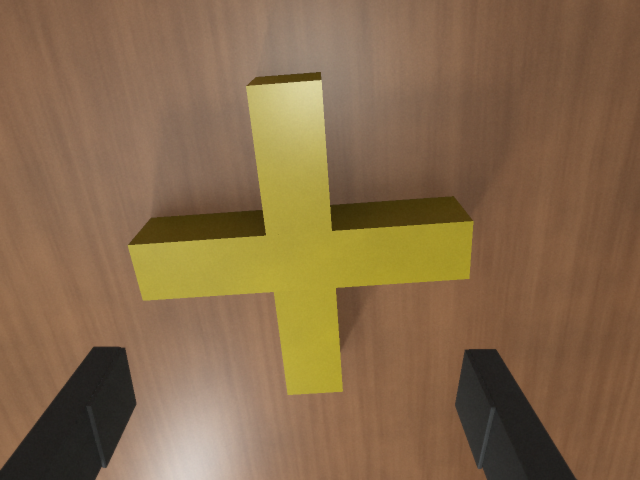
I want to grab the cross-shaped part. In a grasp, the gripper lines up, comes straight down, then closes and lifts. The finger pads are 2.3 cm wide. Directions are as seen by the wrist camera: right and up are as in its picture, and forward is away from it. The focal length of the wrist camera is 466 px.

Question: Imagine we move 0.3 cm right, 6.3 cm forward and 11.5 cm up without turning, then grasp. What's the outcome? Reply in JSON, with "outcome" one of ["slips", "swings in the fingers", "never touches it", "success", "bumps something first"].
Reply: {"outcome": "success"}

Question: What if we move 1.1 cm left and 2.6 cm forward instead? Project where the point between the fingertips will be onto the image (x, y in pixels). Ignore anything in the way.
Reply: [269, 356]

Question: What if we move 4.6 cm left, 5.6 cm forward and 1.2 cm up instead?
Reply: [196, 309]

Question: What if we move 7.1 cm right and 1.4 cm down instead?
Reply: [525, 421]

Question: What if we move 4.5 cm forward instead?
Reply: [301, 344]

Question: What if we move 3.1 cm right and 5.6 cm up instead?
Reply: [395, 197]

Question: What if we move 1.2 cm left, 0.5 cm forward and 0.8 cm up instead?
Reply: [260, 348]

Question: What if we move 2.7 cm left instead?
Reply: [210, 376]

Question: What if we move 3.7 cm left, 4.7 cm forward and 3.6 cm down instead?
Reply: [212, 430]
